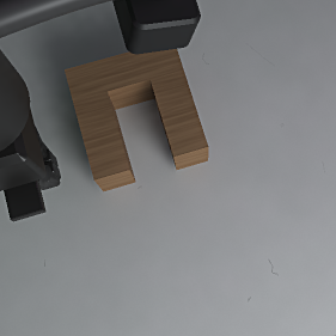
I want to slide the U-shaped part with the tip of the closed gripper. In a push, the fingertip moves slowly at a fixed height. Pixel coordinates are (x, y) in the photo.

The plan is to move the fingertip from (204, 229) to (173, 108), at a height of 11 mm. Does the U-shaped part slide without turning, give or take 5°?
No.
